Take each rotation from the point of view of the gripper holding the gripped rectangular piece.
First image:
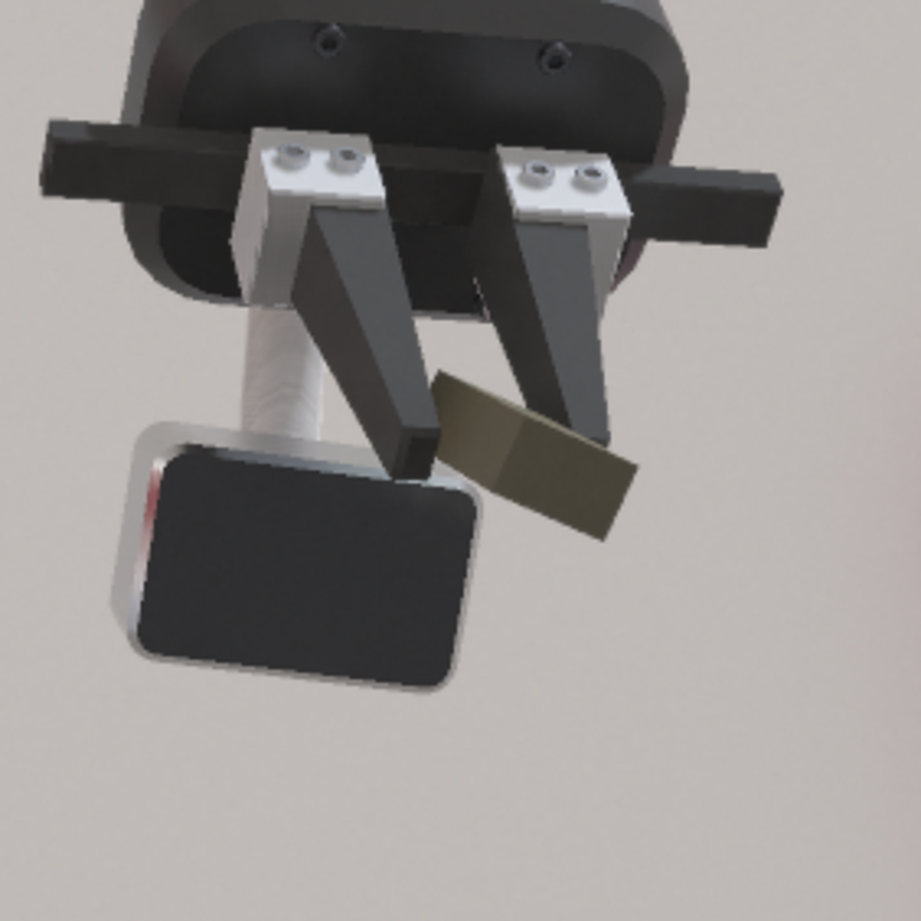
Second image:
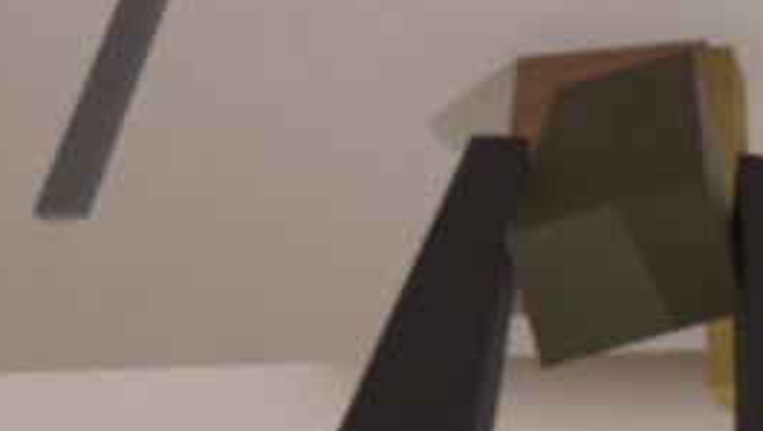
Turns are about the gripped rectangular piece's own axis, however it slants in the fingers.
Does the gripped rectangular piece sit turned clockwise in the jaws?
No
